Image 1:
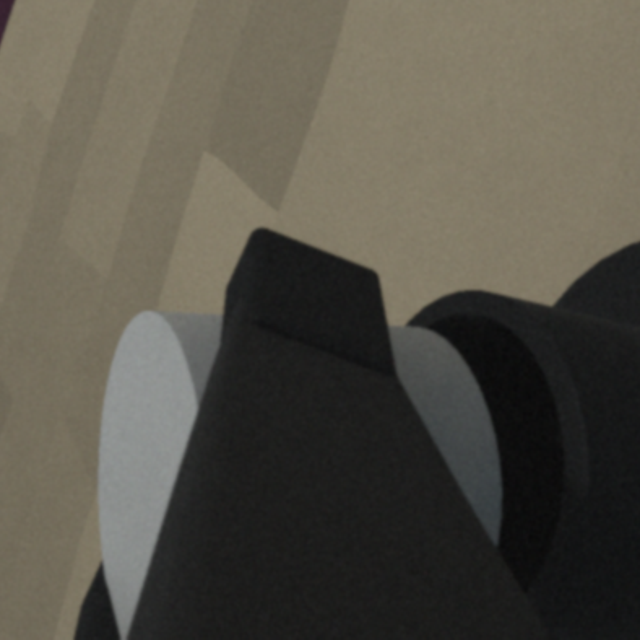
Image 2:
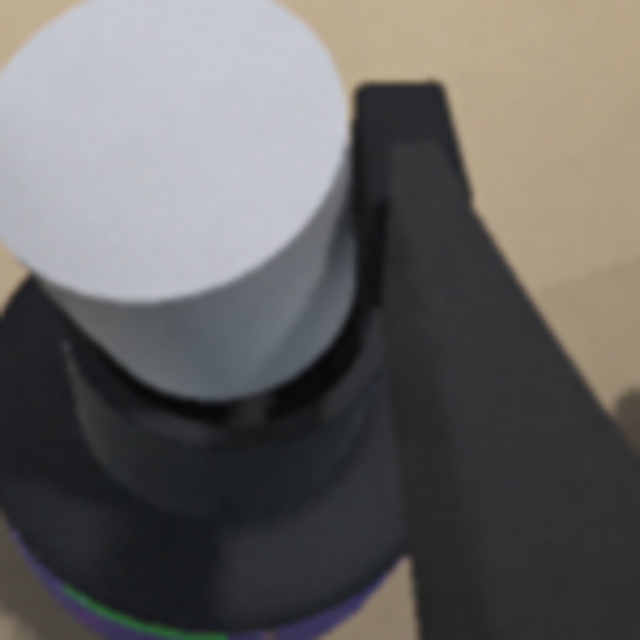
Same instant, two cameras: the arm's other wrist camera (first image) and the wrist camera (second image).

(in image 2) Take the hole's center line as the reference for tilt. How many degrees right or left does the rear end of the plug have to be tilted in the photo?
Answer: 12° right.
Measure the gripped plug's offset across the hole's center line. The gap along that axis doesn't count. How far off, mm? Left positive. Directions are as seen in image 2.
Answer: 1.0 mm
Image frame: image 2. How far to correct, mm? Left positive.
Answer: -1.0 mm
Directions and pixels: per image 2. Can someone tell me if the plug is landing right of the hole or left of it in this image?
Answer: It's landing left of it.
